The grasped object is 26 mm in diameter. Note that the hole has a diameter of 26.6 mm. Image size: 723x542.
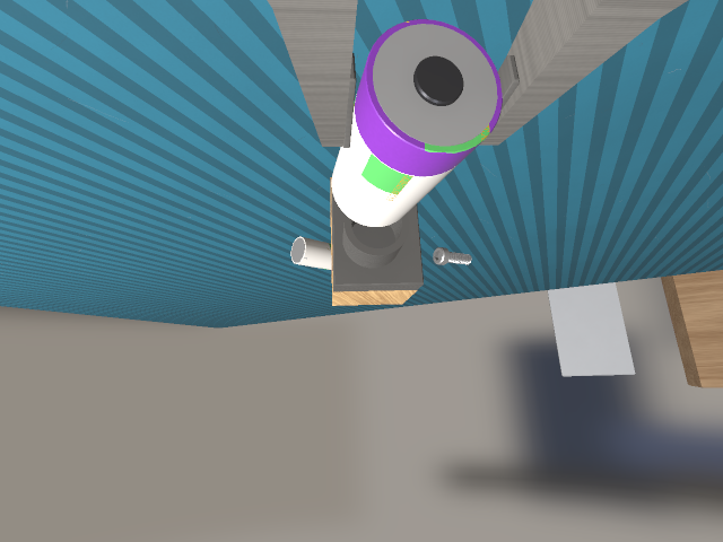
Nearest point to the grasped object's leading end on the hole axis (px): (406, 134)
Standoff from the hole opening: 77 mm
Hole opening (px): (377, 224)
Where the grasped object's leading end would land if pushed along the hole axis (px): (355, 258)
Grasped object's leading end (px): (373, 186)
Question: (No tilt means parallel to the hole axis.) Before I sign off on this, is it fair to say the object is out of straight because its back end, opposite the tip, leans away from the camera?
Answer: No
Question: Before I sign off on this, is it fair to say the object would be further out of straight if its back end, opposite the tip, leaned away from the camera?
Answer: No
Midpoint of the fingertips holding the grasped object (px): (410, 136)
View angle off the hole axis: 23°
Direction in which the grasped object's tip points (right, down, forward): [-0.19, 0.15, 0.97]
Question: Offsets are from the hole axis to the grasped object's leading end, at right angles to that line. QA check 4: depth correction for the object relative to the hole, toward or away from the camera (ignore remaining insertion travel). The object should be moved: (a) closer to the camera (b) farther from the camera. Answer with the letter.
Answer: b
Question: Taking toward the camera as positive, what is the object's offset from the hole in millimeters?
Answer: 21 mm
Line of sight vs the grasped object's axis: 25°
